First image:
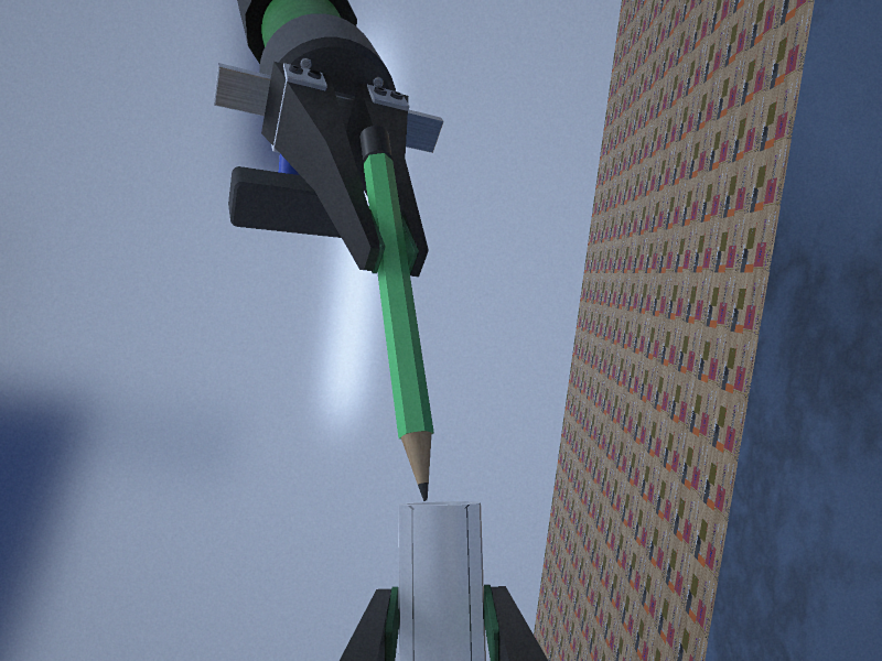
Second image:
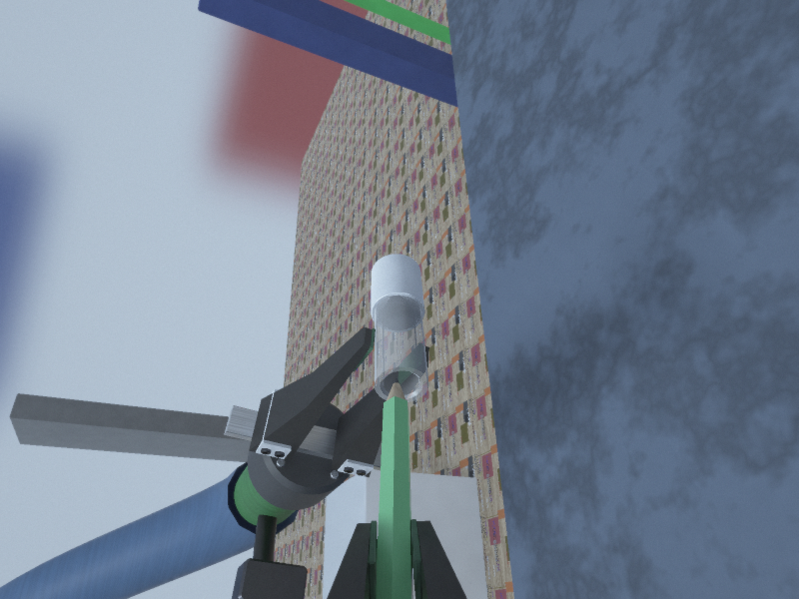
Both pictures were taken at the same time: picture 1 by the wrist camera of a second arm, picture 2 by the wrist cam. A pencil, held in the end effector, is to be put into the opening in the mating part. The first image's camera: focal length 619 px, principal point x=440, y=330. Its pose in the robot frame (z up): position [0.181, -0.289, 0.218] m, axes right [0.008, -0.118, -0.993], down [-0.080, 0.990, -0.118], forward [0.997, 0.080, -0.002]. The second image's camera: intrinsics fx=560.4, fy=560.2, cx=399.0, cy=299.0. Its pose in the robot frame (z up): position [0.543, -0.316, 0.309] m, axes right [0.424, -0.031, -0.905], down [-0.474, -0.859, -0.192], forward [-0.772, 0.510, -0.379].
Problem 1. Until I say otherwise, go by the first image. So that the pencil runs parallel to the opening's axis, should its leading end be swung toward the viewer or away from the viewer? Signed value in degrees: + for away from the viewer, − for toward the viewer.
12
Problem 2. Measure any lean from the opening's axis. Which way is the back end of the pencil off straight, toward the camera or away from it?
Away from the camera, by 12°.
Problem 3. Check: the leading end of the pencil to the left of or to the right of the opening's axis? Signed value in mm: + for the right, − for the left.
-3.9
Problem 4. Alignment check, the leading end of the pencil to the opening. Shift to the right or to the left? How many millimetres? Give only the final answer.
Right, 3.9 mm
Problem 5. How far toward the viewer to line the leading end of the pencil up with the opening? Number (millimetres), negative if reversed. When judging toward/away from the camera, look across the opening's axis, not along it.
3.4
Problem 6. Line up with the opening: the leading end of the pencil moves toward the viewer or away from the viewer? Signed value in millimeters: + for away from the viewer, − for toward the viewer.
-3.4
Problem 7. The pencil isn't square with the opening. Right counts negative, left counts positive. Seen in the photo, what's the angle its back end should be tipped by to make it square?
-7°
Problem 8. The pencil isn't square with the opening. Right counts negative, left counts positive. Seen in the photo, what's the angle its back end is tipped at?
7°
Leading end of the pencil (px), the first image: x=425, y=500
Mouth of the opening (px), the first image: x=439, y=503
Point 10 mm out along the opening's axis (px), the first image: x=438, y=466
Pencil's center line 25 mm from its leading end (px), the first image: x=413, y=415
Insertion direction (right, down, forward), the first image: [0.02, 0.97, -0.22]
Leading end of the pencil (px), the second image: x=396, y=379
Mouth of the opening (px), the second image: x=401, y=385
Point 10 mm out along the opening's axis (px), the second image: x=402, y=404
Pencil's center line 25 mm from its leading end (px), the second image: x=396, y=417
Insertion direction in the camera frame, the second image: [-0.03, -0.64, 0.77]
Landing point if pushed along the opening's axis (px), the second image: x=396, y=378
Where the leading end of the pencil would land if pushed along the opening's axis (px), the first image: x=425, y=503
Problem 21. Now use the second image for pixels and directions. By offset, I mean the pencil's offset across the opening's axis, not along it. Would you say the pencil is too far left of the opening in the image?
Yes
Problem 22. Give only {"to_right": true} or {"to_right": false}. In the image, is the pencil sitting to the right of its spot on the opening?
{"to_right": false}
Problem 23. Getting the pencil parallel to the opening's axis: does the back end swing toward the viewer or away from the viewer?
Away
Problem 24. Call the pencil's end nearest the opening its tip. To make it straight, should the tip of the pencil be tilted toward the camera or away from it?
The tip should be tilted 14° toward the camera.
